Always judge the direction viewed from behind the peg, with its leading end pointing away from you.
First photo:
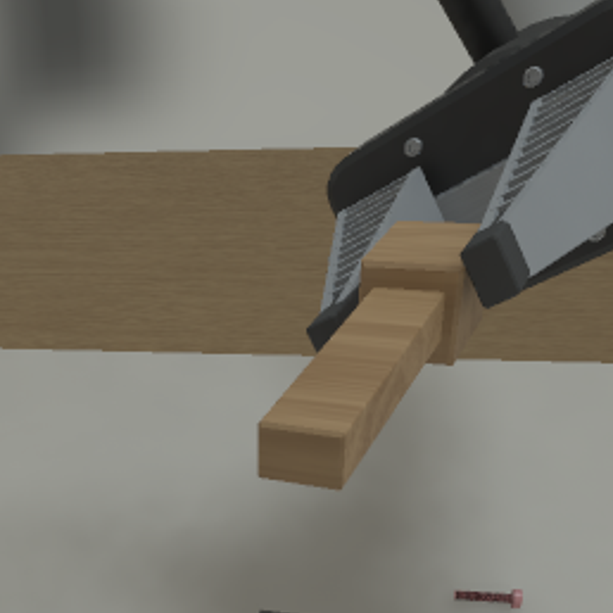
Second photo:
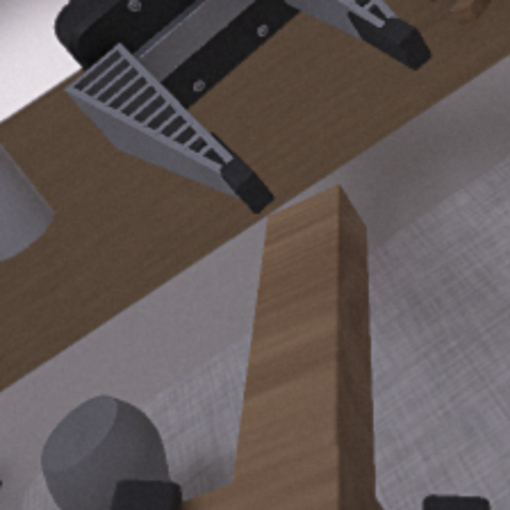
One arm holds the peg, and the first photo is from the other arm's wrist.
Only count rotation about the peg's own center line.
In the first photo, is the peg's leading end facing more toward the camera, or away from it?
Toward

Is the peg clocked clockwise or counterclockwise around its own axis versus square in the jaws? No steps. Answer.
Counterclockwise
